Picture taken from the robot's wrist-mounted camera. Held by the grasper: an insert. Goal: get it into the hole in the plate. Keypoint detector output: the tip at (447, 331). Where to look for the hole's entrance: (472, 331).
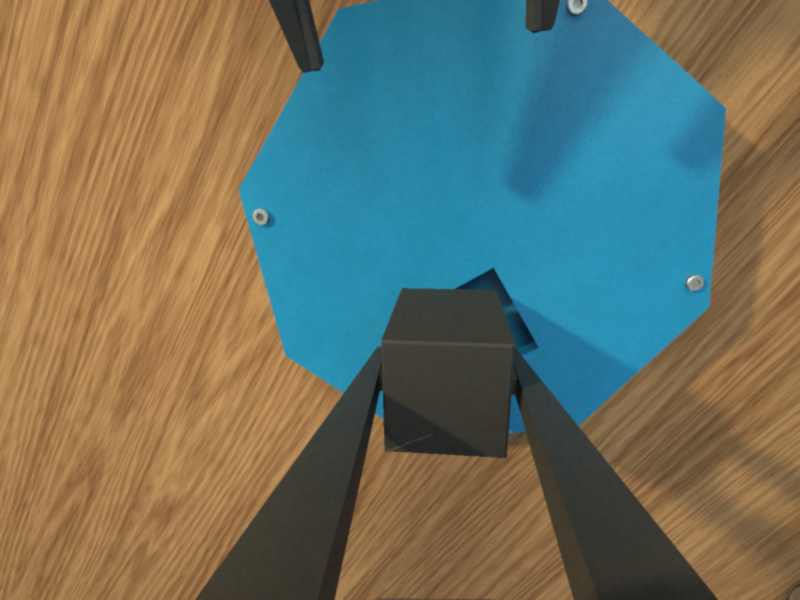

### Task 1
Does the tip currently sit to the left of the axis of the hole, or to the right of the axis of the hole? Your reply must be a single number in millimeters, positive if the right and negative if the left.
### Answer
-8
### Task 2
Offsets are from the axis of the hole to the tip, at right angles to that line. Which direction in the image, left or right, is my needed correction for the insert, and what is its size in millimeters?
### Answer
Right, 8 mm
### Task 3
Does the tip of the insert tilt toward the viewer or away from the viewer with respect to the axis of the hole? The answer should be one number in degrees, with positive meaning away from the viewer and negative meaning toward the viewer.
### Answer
3.3
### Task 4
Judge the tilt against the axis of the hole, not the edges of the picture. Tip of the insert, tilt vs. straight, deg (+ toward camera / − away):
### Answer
-3.3°
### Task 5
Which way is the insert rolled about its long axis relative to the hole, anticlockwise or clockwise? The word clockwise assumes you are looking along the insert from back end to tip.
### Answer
Clockwise
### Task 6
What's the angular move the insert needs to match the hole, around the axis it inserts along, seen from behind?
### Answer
30.9 degrees counterclockwise
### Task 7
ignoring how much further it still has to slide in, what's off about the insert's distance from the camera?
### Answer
it's too close
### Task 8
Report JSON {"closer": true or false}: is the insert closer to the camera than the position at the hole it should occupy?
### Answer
{"closer": true}
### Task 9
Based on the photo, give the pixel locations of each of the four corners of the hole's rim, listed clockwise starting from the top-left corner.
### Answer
(406, 314), (493, 267), (538, 347), (454, 388)
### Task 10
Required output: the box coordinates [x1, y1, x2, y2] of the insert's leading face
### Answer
[403, 289, 493, 372]
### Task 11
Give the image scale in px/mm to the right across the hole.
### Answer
3.1
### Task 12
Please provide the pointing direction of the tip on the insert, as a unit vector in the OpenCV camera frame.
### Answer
[0.10, -0.30, 0.95]
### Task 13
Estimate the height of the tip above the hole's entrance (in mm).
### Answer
2 mm
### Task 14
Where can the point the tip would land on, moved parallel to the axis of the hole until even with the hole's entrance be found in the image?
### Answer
(447, 328)
